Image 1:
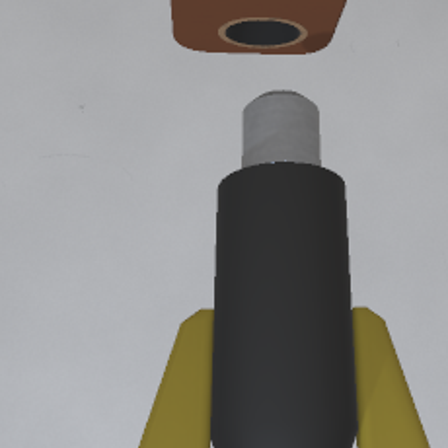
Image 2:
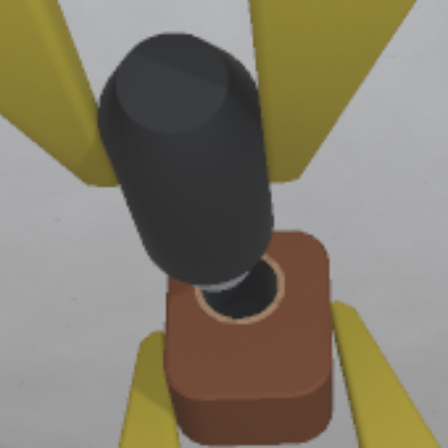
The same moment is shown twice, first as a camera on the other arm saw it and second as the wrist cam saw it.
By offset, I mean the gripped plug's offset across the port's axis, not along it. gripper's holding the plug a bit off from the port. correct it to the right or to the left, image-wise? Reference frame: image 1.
to the left
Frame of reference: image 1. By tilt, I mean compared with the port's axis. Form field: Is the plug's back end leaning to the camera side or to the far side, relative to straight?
The back end leans 13° to the camera side.
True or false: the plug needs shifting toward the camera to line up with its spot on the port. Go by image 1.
False
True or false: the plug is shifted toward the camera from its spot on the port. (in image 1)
True
